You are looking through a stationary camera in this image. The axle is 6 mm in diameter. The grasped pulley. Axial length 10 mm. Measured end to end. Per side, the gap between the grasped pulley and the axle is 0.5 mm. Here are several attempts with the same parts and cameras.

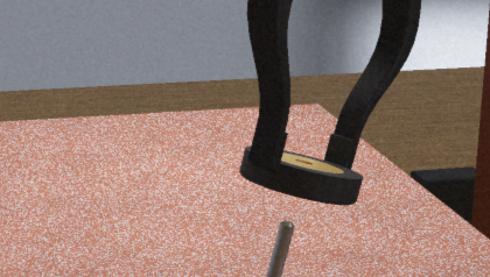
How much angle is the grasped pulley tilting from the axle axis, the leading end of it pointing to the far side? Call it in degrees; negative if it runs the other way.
0

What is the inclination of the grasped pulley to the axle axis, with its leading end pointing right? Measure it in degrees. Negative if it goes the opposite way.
0

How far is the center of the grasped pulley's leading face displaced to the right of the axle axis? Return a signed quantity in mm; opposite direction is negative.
0.0
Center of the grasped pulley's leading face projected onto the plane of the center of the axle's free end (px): (288, 221)

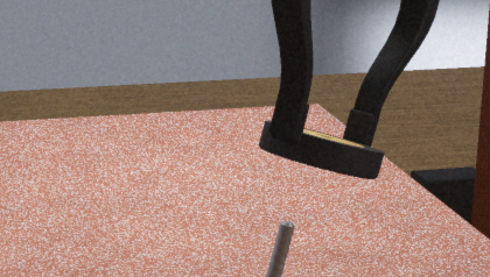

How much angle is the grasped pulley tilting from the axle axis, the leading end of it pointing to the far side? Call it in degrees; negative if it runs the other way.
-2

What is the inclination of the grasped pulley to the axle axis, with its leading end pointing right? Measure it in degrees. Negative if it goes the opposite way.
-1

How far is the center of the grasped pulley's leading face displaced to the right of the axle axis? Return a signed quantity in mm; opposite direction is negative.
4.8
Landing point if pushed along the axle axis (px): (299, 226)
